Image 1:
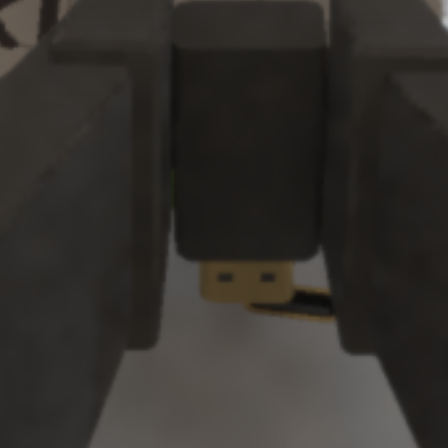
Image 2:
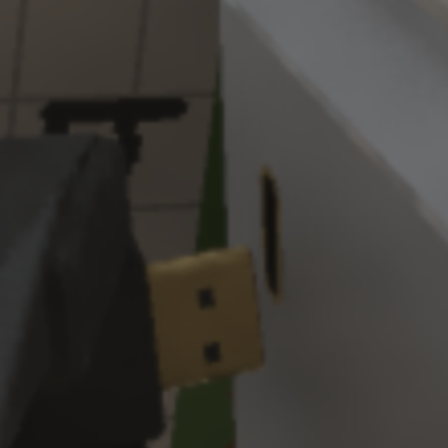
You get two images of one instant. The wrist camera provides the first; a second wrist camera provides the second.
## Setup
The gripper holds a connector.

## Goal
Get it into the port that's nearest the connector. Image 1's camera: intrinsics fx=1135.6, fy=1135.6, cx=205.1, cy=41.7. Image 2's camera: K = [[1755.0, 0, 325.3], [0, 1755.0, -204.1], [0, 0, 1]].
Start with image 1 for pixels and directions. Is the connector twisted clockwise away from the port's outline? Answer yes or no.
No
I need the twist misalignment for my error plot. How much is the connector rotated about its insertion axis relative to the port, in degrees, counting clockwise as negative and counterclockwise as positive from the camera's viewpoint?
8°
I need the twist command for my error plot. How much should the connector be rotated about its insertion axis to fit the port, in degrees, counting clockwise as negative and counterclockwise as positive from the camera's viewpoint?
-8°
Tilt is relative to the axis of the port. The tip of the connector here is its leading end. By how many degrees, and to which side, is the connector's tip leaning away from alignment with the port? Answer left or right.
2 degrees, right
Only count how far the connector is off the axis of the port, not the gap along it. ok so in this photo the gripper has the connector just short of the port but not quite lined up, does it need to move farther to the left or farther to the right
farther to the right
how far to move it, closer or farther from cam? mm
farther, 1.0 mm
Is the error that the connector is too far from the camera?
No
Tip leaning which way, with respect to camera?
Toward the camera.
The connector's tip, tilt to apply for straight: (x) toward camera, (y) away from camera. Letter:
y
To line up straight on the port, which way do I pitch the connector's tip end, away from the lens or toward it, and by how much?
Away from the lens, 6°
